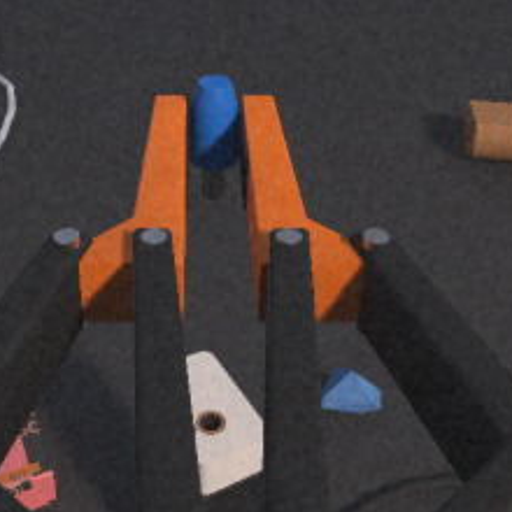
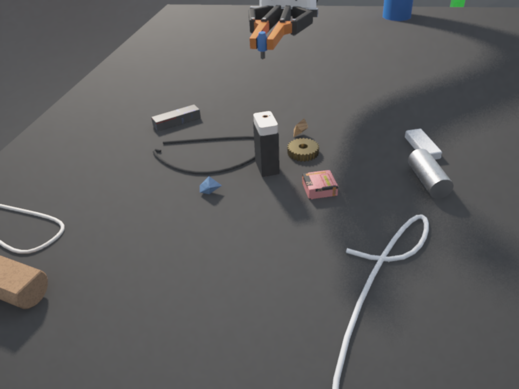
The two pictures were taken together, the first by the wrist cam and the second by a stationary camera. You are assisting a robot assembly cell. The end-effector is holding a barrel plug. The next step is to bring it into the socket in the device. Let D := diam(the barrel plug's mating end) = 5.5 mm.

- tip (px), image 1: [213, 196]
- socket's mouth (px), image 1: [210, 422]
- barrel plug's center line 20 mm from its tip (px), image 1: [214, 125]
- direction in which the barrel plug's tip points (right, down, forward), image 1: [0.00, 0.90, 0.43]
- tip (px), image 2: [263, 58]
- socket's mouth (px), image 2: [265, 116]
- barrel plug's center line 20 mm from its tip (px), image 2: [262, 42]
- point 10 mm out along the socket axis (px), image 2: [265, 109]
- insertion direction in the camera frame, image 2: [0.05, 0.79, 0.61]
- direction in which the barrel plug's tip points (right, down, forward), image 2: [0.05, 0.79, 0.61]
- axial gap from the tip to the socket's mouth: 78.2 mm
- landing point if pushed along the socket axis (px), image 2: [265, 116]
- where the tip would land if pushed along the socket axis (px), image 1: [210, 422]
